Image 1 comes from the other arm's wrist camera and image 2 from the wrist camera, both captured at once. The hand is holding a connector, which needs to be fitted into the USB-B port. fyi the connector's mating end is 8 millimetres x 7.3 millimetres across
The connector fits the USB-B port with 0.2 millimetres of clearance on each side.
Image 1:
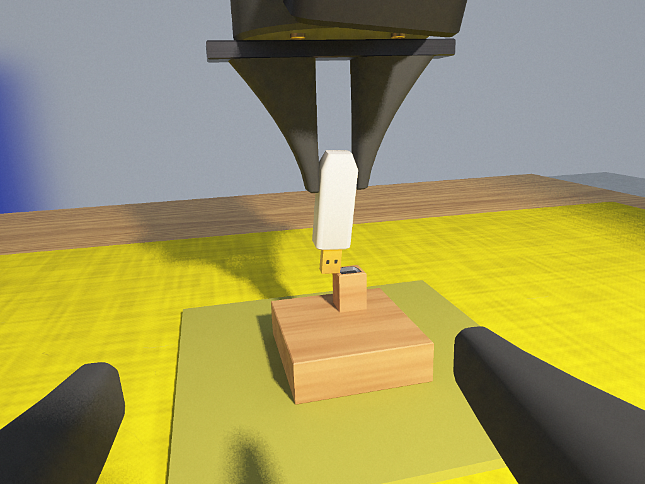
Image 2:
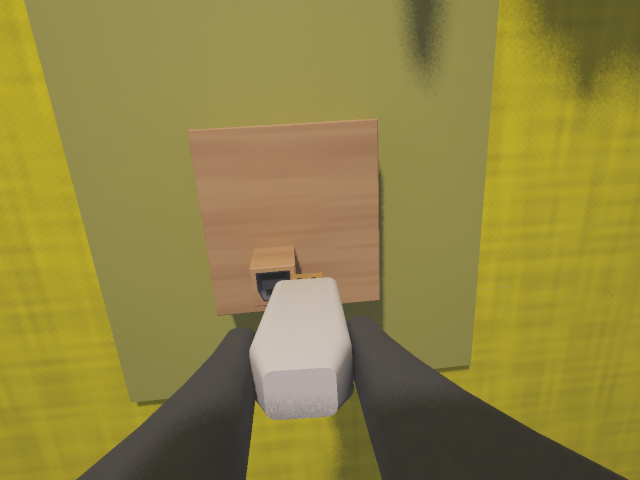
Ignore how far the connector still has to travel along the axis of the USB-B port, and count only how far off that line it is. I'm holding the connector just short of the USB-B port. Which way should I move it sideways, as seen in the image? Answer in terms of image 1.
Right.
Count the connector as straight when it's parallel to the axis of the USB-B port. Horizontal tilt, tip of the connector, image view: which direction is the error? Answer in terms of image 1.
Left
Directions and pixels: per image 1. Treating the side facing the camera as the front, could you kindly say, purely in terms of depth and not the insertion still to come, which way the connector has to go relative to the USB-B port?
Toward the back
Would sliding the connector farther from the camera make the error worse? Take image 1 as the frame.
No
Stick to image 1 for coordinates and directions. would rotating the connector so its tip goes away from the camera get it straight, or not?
no
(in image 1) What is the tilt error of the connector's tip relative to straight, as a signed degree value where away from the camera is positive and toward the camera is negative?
+7°
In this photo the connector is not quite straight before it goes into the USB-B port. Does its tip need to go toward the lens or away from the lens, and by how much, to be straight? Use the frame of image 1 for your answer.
Toward the lens, 7°
